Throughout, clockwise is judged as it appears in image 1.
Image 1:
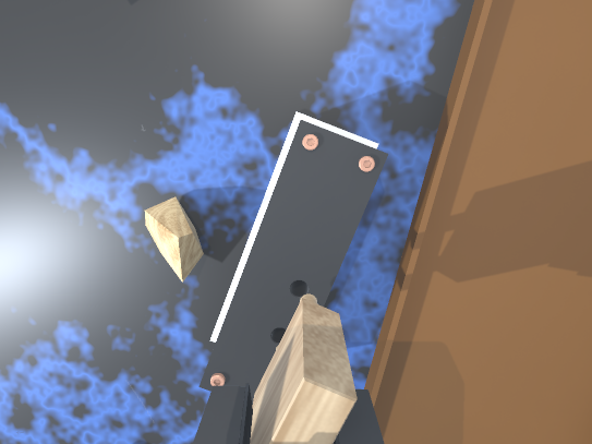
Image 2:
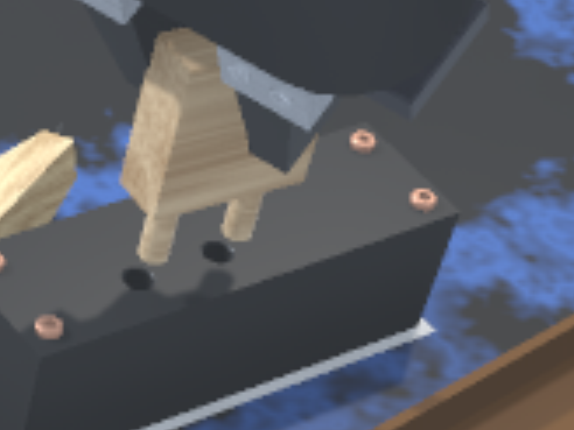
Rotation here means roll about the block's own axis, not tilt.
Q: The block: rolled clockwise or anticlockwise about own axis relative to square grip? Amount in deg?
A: Clockwise, 23°
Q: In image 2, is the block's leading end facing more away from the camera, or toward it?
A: Away
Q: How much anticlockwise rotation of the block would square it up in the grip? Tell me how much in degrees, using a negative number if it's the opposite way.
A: +23
